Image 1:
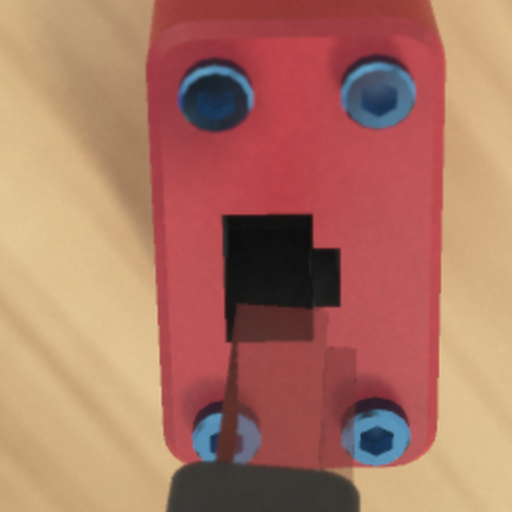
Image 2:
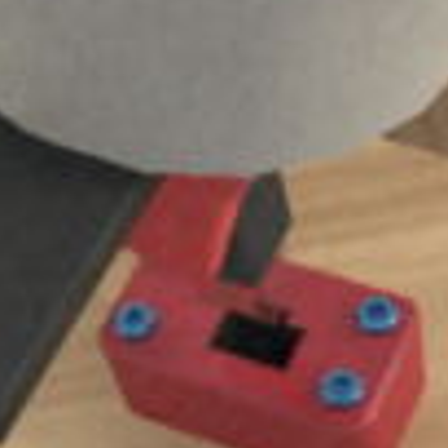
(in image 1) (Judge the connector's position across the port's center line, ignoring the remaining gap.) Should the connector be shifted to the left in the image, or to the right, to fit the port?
It should be shifted to the left.
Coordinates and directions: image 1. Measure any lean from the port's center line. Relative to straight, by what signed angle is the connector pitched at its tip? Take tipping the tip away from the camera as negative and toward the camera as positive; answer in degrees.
+2°
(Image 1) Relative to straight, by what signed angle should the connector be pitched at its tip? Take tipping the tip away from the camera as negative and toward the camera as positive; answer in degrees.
-2°
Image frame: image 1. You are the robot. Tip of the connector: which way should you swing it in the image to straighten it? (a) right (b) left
b
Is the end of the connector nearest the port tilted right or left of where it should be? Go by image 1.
right
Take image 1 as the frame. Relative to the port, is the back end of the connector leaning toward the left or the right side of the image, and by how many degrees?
Toward the left side, 6 degrees
